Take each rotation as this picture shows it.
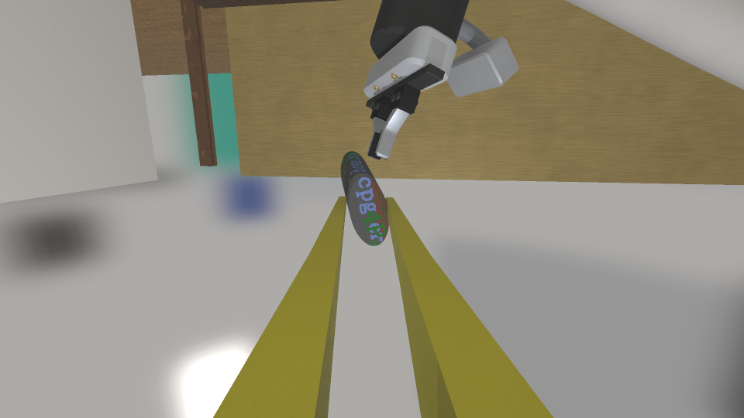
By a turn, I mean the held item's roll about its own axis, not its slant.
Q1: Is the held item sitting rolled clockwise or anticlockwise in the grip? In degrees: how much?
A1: Anticlockwise, 13°
